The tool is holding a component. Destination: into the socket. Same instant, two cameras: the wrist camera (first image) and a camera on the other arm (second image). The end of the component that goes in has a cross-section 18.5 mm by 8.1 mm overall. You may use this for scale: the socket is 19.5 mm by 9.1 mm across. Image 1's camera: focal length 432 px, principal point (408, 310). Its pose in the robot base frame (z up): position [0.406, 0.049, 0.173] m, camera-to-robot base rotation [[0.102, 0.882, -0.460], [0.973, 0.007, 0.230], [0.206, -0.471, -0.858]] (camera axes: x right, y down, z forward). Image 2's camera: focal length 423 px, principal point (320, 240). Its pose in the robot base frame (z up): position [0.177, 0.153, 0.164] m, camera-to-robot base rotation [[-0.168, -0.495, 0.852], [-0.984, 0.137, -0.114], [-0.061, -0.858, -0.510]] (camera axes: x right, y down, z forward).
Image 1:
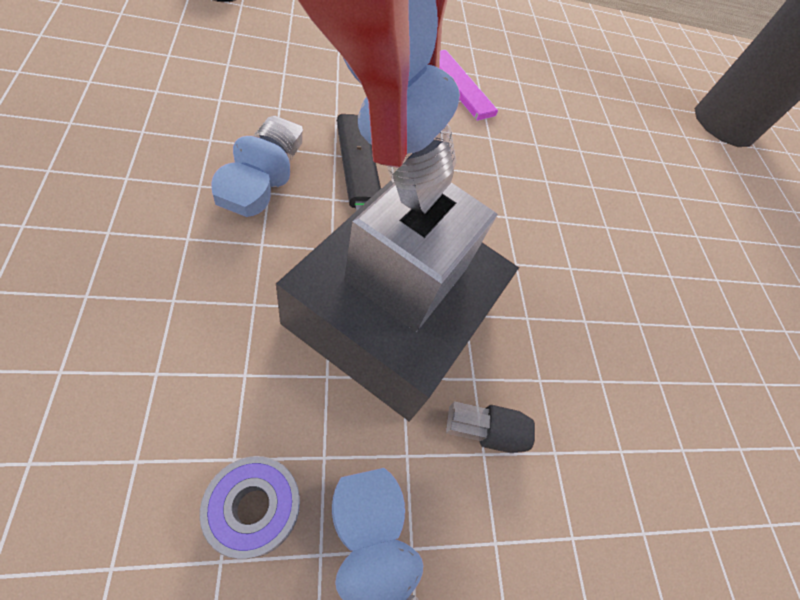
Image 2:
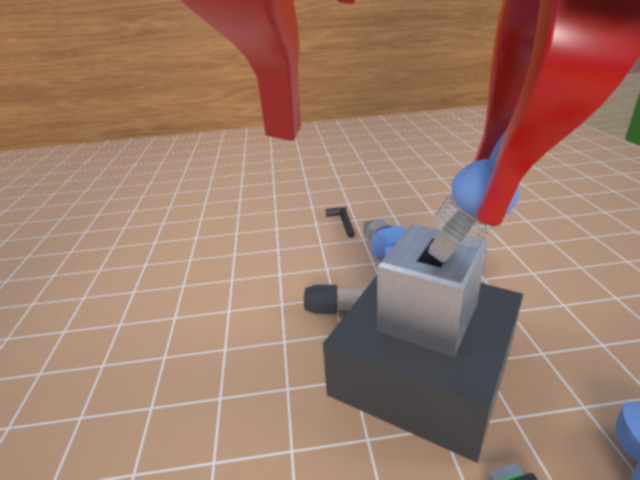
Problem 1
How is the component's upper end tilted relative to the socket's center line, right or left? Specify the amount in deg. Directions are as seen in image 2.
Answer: right, 26°
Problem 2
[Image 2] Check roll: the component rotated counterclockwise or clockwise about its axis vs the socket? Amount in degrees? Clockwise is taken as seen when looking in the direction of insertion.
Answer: clockwise, 2°
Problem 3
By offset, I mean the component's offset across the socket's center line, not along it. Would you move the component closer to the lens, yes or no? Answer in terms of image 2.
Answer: No
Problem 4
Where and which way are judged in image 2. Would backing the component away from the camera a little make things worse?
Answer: No
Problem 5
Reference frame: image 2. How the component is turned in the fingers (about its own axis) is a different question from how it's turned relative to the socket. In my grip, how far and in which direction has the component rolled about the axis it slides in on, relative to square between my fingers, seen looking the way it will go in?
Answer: 20° clockwise
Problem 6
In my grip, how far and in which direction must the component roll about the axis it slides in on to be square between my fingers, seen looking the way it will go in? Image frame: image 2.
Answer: 20° counterclockwise
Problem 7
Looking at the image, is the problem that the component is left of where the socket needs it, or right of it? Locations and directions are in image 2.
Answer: It's right of it.
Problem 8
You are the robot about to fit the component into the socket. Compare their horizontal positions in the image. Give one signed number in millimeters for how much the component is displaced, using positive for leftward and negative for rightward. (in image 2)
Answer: -1.7 mm
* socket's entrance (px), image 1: (428, 211)
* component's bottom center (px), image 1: (429, 195)
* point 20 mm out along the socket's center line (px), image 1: (446, 164)
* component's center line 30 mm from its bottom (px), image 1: (408, 108)
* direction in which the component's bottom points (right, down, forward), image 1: [0.23, 0.57, 0.79]
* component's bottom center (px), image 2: (441, 250)
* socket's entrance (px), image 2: (436, 252)
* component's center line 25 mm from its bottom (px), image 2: (477, 200)
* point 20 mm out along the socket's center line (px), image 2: (440, 208)
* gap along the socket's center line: 3.1 mm
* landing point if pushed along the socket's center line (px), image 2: (440, 257)
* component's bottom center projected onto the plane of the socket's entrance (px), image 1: (427, 202)
